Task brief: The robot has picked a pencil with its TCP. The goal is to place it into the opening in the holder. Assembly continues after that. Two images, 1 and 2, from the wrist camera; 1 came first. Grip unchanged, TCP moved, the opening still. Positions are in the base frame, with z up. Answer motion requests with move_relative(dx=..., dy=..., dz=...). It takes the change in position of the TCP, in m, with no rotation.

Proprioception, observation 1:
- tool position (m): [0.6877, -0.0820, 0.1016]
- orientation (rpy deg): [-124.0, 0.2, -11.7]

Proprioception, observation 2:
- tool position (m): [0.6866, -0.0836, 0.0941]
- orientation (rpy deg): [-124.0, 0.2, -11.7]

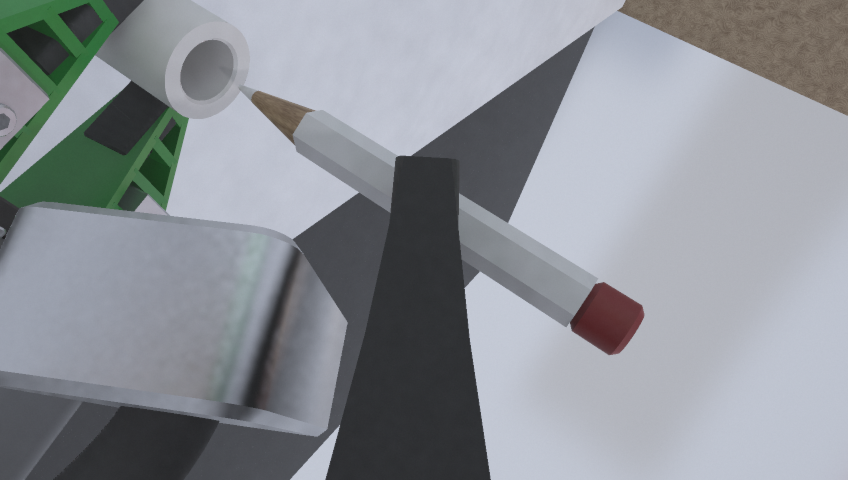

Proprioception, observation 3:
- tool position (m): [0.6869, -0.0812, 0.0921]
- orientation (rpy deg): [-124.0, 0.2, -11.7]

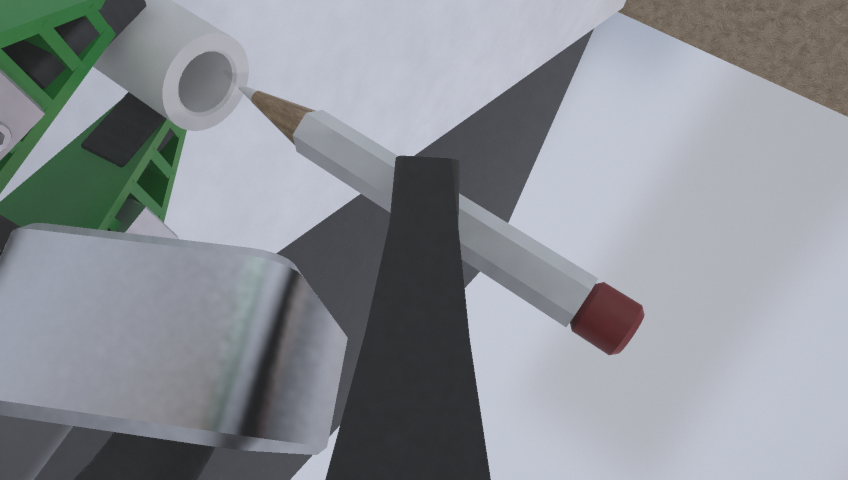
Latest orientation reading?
[-124.0, 0.2, -11.7]
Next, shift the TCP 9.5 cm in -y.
move_relative(dx=0.0000, dy=-0.0950, dz=0.0000)
